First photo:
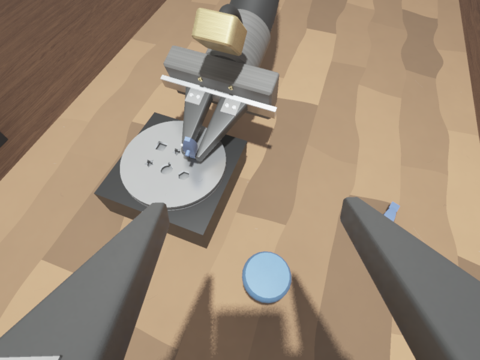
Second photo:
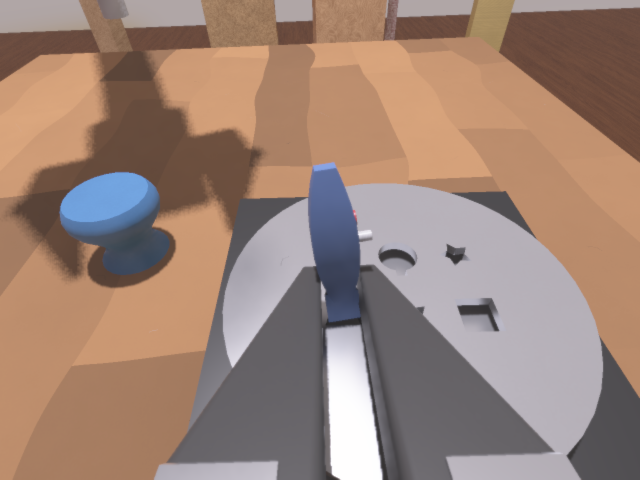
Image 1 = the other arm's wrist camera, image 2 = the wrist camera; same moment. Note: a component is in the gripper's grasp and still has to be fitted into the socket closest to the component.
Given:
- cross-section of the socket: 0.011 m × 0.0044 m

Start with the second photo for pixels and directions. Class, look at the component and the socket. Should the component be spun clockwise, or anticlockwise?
clockwise
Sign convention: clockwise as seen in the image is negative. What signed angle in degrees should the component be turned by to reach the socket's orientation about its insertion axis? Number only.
-5.5
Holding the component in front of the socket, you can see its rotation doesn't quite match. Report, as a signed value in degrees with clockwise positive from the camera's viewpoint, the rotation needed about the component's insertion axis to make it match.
+5.5 degrees
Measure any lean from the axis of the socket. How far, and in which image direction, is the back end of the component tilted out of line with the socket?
7.6° to the left
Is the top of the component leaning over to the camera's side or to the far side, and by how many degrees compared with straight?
To the far side, 13.1 degrees.
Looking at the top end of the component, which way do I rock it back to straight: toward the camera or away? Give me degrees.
Toward the camera, 13.1°
